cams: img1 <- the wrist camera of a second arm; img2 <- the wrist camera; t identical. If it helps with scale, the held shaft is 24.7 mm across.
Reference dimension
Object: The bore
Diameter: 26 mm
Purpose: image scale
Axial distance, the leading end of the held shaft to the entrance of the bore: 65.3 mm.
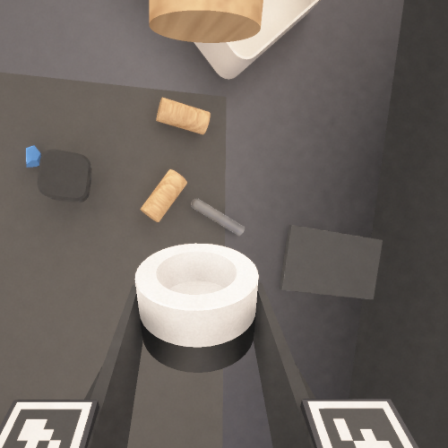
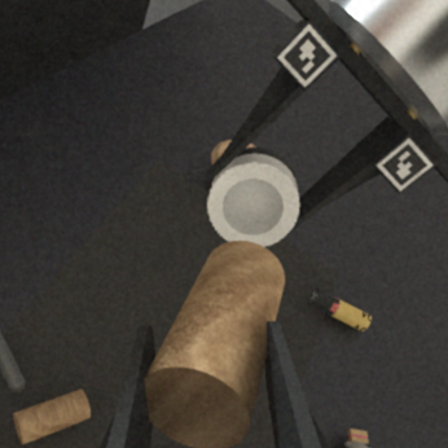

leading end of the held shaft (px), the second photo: (244, 276)
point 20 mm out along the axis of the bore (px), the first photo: (194, 212)
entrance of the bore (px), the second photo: (252, 207)
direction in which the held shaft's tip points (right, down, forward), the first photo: [-0.04, 0.94, 0.33]
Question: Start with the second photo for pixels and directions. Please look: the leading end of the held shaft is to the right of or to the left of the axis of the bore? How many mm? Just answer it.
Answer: 0.7 mm left
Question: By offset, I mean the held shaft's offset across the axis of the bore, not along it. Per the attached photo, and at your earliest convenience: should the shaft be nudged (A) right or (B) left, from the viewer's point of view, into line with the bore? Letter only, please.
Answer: A
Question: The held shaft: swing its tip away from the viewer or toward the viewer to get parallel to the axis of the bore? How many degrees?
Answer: 3° away
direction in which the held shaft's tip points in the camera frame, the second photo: [0.29, -0.52, 0.81]
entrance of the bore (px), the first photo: (196, 270)
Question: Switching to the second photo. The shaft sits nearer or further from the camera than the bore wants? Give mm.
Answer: Nearer, 4.1 mm.
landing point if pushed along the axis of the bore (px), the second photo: (251, 198)
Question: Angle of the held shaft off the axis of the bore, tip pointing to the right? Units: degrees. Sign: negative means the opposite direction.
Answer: 9
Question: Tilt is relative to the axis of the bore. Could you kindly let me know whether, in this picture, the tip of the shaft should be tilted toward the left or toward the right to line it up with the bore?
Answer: The tip should be tilted toward the left.
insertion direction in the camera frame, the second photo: [0.14, -0.48, 0.86]
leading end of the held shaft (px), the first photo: (204, 29)
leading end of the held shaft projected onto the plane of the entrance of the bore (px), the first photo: (206, 274)
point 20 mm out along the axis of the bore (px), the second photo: (250, 227)
